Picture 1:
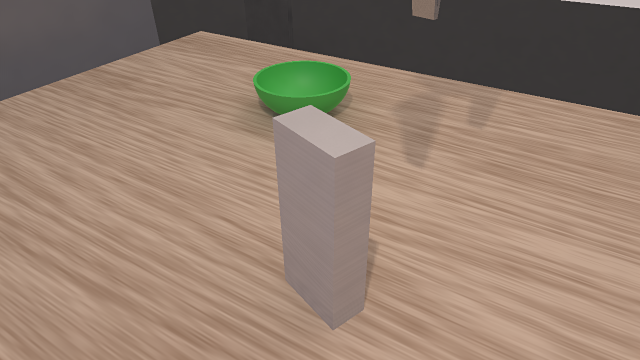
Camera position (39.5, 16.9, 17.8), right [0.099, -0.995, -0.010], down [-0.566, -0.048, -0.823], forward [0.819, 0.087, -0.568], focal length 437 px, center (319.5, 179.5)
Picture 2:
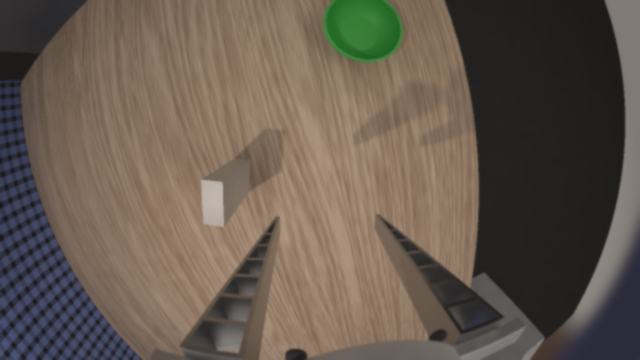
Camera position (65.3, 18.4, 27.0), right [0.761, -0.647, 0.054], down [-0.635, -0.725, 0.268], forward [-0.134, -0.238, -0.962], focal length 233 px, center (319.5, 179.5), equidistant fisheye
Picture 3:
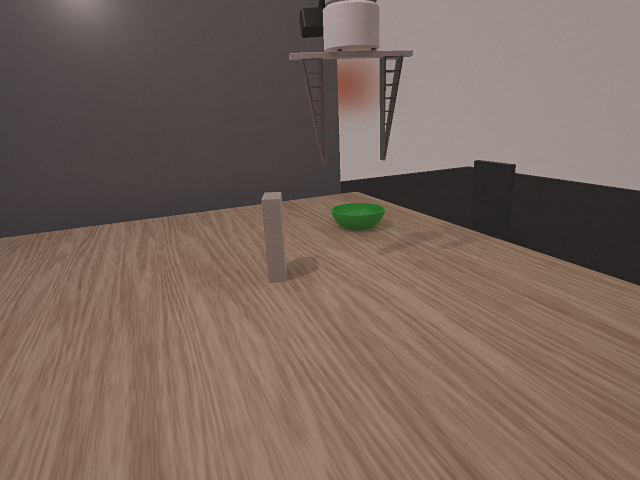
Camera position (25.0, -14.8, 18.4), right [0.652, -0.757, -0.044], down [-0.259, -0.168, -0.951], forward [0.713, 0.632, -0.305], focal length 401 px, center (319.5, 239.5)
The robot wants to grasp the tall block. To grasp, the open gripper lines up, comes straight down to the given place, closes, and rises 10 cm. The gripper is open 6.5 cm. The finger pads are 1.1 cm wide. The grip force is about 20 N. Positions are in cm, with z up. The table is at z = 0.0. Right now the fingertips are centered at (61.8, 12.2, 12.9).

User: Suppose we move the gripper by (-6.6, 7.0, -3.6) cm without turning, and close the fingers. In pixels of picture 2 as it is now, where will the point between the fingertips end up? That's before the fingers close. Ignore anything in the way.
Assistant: (211, 192)

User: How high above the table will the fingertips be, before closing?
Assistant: 9.2 cm

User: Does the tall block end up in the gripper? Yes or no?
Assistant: Yes

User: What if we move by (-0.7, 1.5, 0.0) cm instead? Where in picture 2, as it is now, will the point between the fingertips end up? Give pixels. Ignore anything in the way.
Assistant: (305, 214)

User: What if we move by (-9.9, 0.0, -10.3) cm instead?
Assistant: (257, 233)

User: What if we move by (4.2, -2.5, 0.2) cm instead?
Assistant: (398, 210)

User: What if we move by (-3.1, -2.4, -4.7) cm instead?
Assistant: (314, 237)
